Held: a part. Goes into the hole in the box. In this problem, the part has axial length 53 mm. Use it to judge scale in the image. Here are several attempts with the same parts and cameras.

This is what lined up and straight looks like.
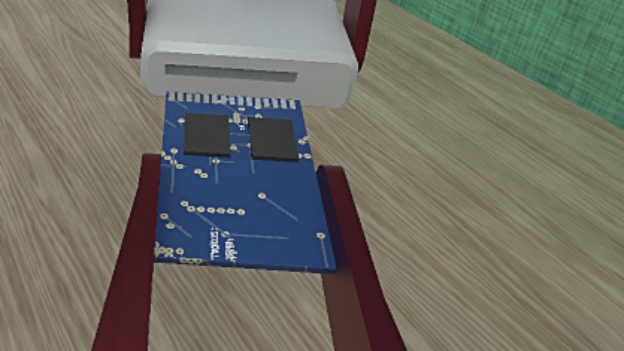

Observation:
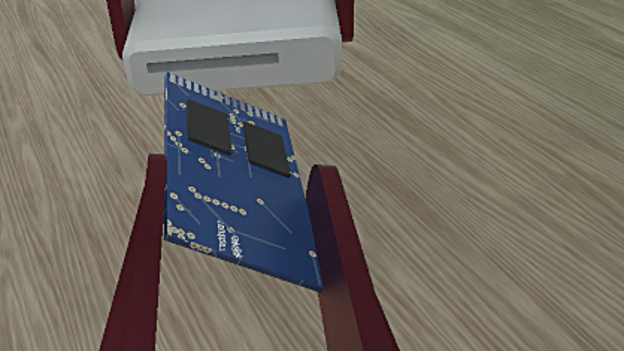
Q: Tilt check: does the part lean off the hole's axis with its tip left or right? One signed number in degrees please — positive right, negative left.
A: -6
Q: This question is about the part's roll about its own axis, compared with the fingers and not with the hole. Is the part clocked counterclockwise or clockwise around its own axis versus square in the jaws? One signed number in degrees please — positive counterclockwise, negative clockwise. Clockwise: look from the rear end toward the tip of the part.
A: -22
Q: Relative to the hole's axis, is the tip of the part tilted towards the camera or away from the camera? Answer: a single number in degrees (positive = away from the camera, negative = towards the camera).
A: 3
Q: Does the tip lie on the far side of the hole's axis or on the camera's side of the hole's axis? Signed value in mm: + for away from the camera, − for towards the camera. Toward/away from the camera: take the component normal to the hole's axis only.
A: 1.8
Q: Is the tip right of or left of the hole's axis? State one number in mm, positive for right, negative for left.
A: 4.2
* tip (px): x=226, y=98
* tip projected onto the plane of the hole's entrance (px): x=228, y=70

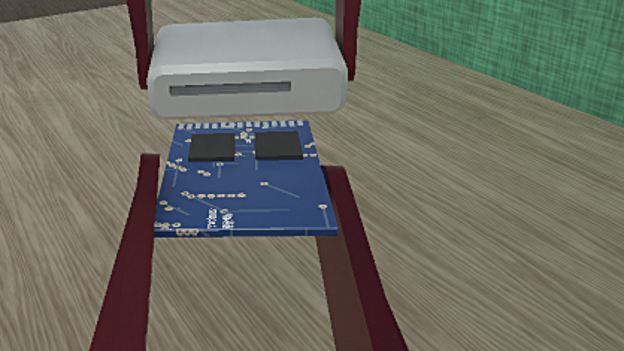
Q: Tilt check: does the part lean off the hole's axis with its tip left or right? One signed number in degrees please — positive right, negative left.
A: 1
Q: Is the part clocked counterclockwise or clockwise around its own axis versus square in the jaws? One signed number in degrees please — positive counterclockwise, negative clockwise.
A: 7
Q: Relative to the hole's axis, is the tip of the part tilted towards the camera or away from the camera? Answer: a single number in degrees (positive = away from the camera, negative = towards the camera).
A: 8
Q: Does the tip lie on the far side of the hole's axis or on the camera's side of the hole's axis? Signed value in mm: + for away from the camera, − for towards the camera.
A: -1.1
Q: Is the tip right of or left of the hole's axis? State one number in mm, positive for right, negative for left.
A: 2.5
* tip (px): x=241, y=124
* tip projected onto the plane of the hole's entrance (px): x=239, y=84

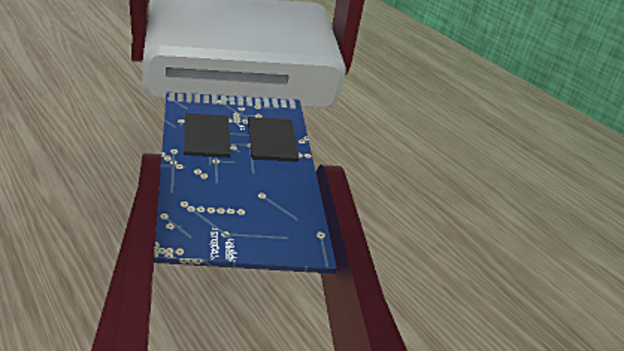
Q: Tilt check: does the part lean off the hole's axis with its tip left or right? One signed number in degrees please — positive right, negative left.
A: 0
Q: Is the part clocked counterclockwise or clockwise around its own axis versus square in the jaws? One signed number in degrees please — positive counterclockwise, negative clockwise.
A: 0
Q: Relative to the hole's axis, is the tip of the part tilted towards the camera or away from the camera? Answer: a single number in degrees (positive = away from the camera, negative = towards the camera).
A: 0
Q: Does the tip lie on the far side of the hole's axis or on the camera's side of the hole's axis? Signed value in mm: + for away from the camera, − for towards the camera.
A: -6.7
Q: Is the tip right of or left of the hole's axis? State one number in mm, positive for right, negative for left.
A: 1.0
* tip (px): x=232, y=98
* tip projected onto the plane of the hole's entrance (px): x=229, y=53

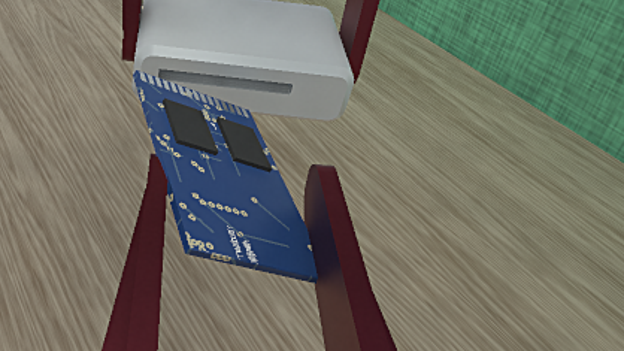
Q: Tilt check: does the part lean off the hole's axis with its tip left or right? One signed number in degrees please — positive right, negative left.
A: -14
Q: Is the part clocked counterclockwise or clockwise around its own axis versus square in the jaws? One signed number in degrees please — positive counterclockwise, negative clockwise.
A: -26
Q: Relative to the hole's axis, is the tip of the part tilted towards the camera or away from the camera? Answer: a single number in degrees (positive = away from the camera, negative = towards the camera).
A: -4
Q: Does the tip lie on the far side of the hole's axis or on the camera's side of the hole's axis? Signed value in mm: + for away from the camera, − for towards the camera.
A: -2.3
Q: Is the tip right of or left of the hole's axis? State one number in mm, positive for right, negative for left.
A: -7.7
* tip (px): x=193, y=93
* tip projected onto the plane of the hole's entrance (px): x=193, y=74

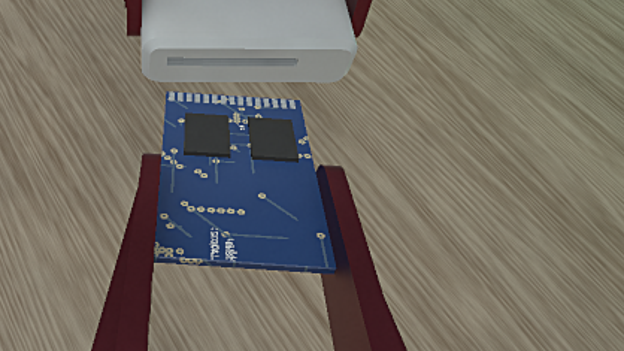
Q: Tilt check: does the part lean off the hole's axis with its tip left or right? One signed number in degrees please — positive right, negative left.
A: 1
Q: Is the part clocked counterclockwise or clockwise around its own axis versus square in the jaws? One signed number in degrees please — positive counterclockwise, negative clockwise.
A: 0
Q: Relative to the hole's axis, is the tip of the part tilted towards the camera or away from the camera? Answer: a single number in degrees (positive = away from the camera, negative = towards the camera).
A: 20
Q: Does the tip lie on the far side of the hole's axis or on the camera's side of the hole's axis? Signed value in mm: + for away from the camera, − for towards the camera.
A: -3.1
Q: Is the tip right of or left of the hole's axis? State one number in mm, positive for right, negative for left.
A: -1.0
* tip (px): x=232, y=98
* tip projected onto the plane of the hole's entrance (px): x=227, y=54

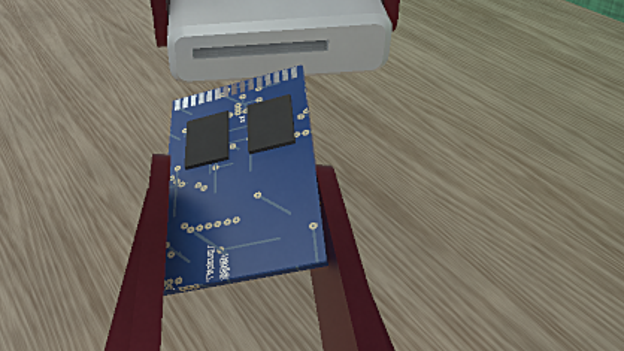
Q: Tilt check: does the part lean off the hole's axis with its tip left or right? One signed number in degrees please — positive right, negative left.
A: 3
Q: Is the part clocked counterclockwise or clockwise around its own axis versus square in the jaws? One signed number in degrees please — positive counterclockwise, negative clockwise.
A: 26
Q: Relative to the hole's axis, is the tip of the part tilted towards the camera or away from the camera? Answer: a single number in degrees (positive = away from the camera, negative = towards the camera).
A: -6
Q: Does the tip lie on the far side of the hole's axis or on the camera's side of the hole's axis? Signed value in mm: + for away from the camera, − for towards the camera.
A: 1.4
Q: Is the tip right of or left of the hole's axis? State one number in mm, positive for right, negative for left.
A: -6.4
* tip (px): x=236, y=85
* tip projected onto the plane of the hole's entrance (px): x=234, y=57

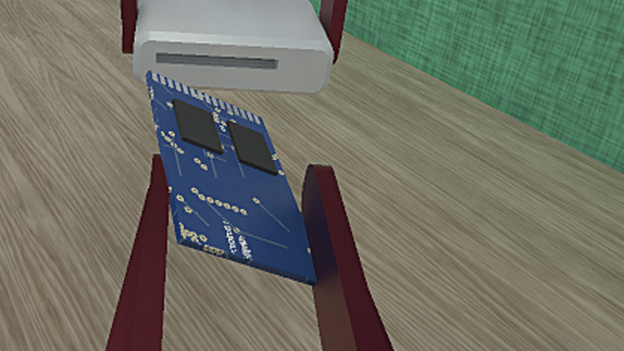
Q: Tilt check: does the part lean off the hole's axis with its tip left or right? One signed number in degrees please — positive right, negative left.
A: -7
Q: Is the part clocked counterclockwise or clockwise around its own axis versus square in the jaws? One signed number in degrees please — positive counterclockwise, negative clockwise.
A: -27
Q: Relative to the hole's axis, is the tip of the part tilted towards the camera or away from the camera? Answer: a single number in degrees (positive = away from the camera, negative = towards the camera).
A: -6
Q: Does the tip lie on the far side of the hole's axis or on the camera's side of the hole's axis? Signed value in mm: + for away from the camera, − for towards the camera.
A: -3.3
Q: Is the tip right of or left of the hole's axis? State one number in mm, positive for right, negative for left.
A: -3.7
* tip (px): x=205, y=96
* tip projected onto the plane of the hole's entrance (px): x=201, y=51
